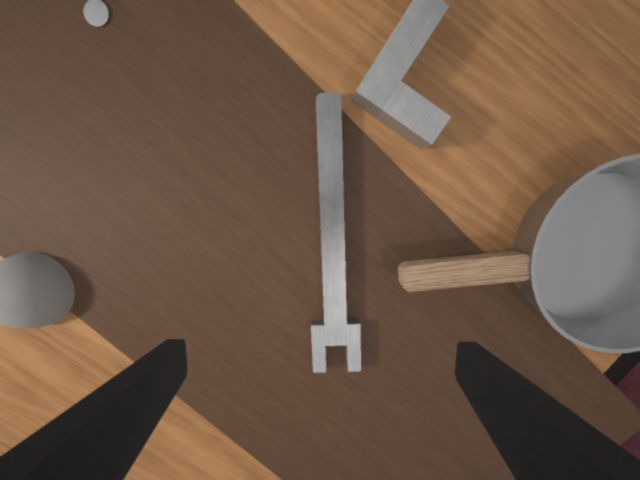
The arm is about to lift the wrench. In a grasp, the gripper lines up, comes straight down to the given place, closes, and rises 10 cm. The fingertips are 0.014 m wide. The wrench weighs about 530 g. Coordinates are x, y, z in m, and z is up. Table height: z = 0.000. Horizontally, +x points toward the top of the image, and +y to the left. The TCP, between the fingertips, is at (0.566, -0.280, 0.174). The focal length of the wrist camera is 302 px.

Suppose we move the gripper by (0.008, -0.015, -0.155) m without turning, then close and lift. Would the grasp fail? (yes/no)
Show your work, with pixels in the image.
Open fingertips: (285, 246) and (394, 247)
Their height above the table: 0.019 m
Way in: clear.
Between the pads: nothing. They close 0.007 m short of it.
Answer: yes

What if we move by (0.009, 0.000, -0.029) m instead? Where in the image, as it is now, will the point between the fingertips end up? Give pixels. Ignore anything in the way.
(321, 301)

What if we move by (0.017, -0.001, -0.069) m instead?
(323, 261)

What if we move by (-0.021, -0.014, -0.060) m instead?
(347, 331)

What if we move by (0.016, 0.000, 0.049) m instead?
(319, 425)
